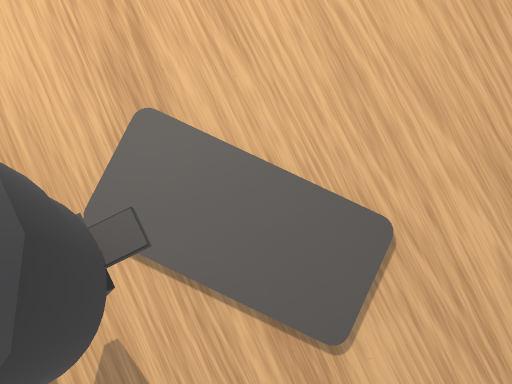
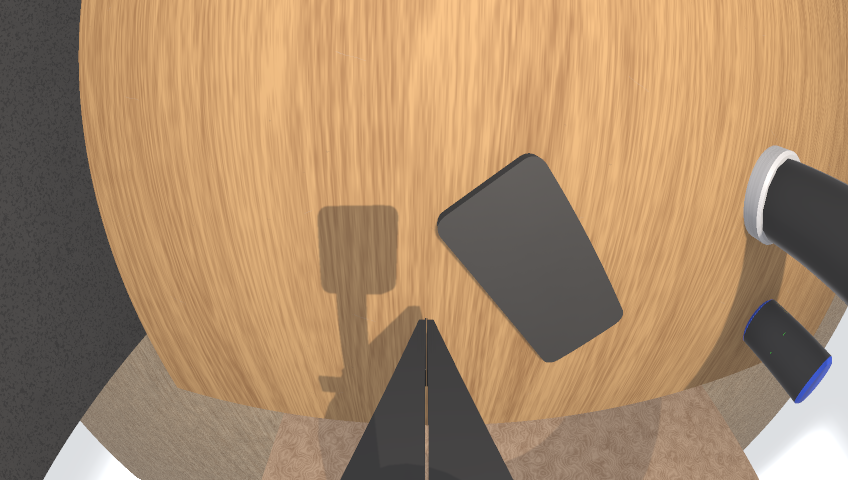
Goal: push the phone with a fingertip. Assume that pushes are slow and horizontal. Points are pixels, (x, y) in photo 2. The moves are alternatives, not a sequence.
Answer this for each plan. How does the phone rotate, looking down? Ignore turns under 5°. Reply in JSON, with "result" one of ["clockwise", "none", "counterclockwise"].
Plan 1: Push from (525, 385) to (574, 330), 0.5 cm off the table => {"result": "counterclockwise"}
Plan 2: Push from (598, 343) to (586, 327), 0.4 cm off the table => {"result": "none"}
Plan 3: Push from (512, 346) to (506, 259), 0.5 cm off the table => {"result": "clockwise"}
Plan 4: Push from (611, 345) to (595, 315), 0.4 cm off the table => {"result": "none"}
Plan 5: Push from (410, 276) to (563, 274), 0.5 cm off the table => {"result": "clockwise"}
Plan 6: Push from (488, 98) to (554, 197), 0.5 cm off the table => {"result": "clockwise"}
